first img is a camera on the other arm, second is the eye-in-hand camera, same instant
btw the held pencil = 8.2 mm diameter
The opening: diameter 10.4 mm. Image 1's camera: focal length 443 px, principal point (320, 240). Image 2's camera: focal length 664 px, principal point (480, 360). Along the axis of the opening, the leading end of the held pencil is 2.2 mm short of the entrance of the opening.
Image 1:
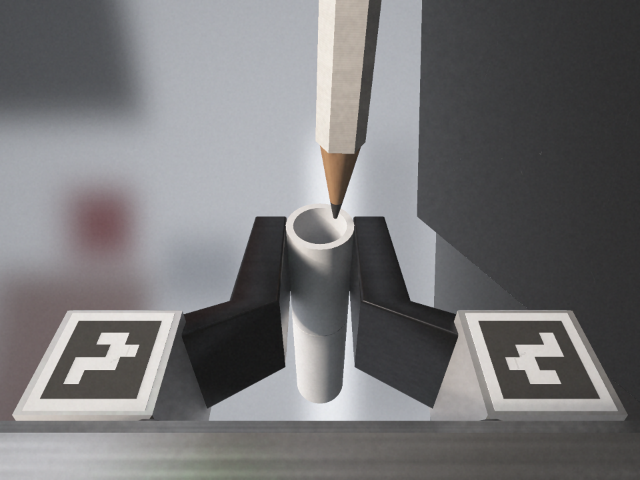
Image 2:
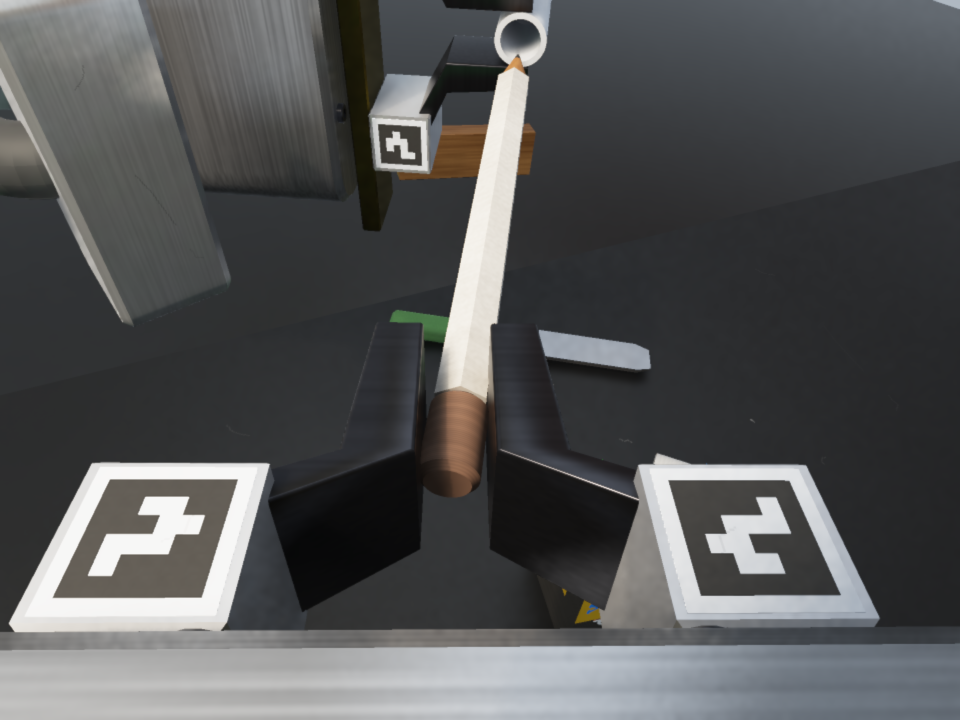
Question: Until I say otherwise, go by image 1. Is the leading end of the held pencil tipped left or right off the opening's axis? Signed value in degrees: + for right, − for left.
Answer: -2
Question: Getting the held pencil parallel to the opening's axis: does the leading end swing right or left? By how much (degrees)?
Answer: 2 degrees right
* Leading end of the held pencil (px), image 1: (335, 217)
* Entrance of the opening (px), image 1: (319, 225)
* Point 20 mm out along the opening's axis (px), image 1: (319, 133)
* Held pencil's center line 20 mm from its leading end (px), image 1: (341, 121)
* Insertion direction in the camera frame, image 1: [0.00, 0.72, 0.70]
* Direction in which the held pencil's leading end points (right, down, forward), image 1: [-0.03, 0.72, 0.69]
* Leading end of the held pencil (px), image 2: (518, 55)
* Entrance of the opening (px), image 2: (520, 40)
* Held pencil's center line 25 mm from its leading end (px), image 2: (510, 101)
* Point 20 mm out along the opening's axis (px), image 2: (514, 72)
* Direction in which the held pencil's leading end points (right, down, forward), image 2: [0.11, -0.73, 0.68]
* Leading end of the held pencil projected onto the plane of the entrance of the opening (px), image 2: (518, 52)
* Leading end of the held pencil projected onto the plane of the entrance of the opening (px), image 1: (335, 226)
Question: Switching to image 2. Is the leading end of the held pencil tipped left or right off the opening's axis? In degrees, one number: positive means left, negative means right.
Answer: +1
